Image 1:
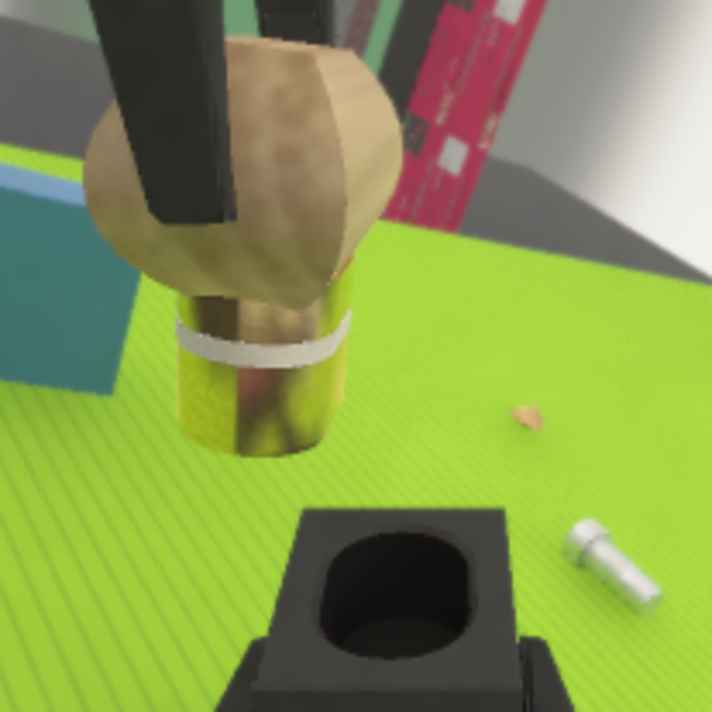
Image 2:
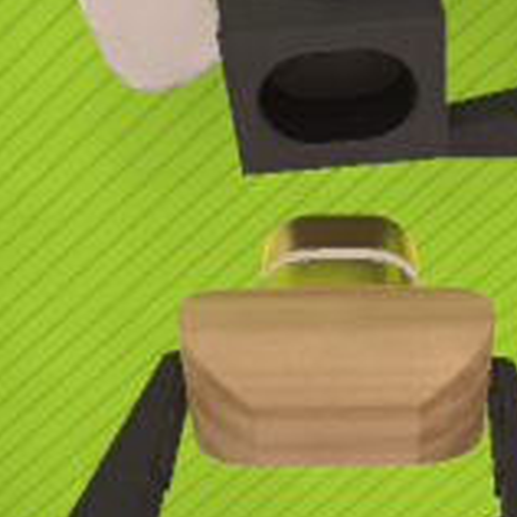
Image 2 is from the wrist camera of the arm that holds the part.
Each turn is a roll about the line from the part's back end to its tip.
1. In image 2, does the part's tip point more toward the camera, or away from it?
Away
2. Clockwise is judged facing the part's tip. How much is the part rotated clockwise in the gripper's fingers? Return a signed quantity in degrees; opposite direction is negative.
-0.4
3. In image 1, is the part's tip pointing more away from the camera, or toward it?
Away
